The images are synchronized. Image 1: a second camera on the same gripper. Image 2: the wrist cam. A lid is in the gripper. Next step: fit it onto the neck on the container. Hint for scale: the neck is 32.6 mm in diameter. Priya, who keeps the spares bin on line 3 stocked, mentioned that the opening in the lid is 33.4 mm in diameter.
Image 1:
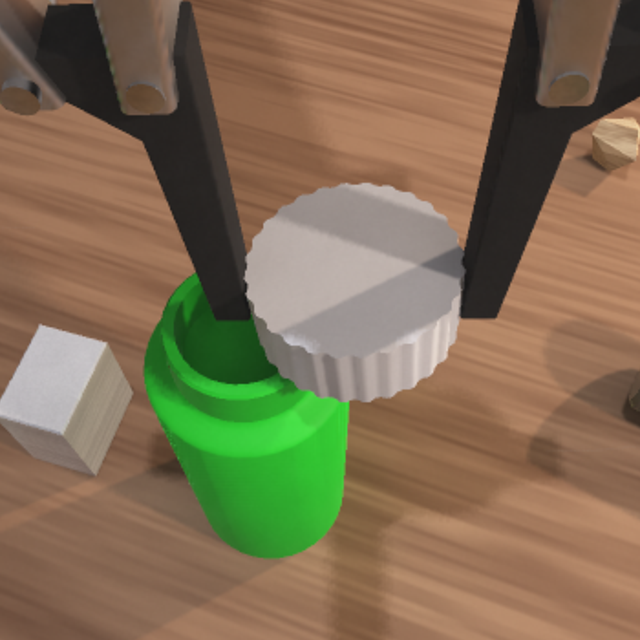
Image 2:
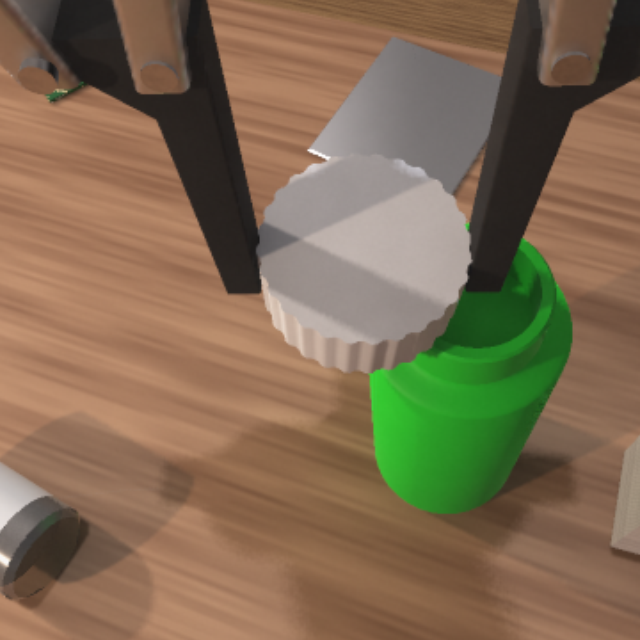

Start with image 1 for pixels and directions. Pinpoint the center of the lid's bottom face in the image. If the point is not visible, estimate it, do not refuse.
(357,314)
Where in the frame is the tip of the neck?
(240,324)
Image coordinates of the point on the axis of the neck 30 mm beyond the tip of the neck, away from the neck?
(222,231)
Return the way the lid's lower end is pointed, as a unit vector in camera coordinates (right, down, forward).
[0.09, 0.50, 0.86]
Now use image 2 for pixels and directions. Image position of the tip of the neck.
(474,288)
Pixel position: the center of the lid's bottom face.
(360,281)
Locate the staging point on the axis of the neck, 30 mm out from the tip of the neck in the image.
(492,199)
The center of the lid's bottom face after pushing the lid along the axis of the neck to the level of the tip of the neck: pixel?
(361,291)
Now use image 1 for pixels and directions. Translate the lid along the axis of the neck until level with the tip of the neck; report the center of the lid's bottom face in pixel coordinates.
(356,325)
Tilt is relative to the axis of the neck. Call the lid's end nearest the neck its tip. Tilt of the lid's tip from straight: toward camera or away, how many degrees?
Toward, 4°
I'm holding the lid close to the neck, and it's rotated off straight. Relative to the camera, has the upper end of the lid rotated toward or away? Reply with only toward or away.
away
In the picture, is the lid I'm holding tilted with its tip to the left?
No
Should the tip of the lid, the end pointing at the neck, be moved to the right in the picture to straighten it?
No
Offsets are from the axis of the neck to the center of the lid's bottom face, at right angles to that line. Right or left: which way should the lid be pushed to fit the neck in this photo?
It should be pushed to the left.
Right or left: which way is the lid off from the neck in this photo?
It's off to the right.
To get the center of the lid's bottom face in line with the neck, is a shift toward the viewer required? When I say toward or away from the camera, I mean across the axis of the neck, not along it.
No
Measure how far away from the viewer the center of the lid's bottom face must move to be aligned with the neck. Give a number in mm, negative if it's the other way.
2
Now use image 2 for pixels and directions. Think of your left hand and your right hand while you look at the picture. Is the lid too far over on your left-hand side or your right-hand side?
It's too far over on the left-hand side.
